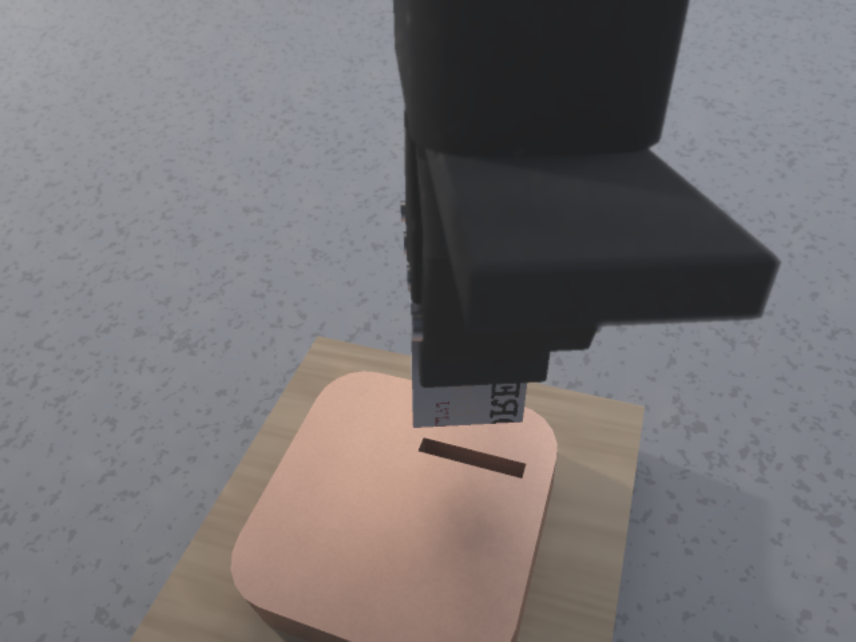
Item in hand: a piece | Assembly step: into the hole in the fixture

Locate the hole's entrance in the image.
(471, 457)

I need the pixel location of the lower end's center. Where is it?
(467, 422)

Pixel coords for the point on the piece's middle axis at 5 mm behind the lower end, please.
(468, 405)

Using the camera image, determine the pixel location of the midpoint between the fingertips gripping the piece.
(478, 360)

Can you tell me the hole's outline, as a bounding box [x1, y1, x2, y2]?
[417, 437, 526, 478]

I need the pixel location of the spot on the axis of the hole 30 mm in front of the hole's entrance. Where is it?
(465, 380)

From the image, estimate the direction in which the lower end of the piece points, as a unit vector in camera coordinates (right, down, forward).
[0.00, 0.83, 0.55]

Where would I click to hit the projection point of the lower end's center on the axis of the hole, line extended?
(468, 415)

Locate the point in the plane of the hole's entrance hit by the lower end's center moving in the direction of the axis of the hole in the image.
(470, 463)

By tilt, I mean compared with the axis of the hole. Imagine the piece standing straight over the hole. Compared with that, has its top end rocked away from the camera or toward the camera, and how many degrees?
Away from the camera, 13 degrees.

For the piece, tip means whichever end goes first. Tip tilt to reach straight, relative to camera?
13° away from the camera.

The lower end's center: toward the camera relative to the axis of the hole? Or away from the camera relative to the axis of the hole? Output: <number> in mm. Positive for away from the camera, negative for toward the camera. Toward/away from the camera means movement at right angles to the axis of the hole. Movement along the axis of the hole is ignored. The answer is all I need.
-2

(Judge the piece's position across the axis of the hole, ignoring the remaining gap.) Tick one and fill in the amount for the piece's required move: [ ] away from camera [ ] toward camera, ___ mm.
Away from camera, 2 mm

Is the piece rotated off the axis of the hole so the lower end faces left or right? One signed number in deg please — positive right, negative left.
-5

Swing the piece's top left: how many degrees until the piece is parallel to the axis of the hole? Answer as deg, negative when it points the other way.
5

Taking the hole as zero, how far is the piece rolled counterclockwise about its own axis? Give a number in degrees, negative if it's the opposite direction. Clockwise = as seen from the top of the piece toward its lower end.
24

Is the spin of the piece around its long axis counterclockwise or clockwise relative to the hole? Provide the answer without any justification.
Counterclockwise

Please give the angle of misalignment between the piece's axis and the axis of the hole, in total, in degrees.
14°
